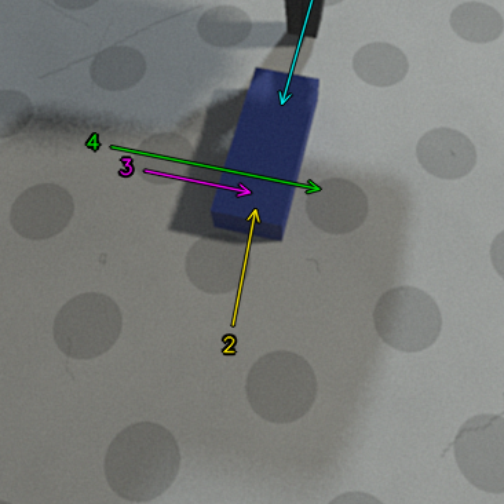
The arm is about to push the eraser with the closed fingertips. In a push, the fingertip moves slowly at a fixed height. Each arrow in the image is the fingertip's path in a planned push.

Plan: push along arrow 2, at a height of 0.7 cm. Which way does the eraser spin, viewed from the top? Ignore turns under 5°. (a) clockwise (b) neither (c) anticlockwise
b
